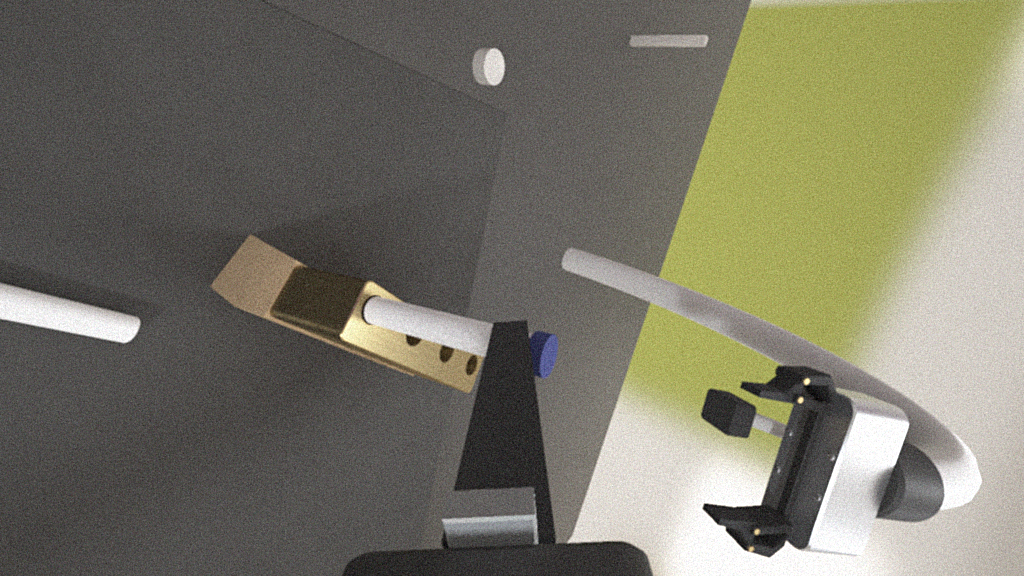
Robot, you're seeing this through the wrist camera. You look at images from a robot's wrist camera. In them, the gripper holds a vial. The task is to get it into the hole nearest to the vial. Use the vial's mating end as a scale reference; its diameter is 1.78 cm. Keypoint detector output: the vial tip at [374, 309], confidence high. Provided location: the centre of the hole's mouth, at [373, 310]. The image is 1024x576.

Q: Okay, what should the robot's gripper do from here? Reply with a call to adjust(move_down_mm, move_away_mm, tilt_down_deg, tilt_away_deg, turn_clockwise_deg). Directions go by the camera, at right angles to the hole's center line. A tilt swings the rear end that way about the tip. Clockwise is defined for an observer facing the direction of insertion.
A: adjust(0.2, 0.6, 0, 0, 0)
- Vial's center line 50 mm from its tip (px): [436, 326]
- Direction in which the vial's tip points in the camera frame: [-0.88, -0.16, 0.45]
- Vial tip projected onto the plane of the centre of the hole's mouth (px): [373, 309]
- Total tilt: 0°
